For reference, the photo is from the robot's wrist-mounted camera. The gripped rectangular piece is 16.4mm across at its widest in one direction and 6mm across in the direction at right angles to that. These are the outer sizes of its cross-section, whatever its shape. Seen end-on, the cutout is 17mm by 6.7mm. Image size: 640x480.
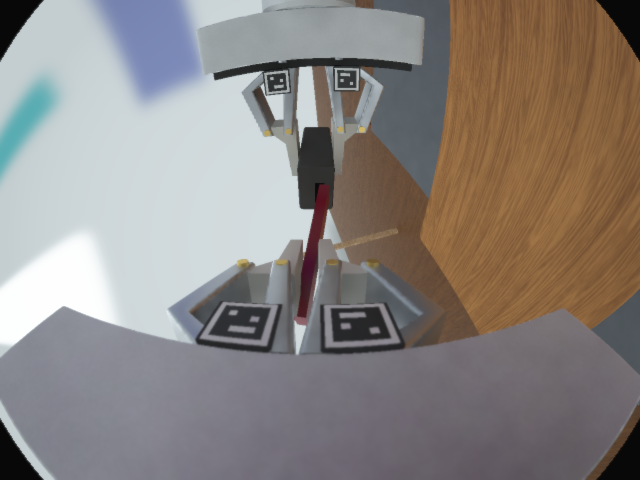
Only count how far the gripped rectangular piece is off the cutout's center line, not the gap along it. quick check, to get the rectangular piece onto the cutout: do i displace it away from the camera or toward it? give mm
away from the camera, 6 mm
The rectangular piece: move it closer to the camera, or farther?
Farther
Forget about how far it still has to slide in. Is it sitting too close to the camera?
Yes
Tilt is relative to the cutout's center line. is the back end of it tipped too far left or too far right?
left
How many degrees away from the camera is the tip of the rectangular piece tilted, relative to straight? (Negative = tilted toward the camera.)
-8°
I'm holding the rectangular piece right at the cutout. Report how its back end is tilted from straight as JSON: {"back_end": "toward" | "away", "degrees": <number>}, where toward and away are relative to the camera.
{"back_end": "away", "degrees": 8}
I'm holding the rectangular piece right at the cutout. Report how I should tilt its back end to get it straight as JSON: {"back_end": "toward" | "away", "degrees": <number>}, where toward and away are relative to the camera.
{"back_end": "toward", "degrees": 8}
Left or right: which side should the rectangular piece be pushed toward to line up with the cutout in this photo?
left
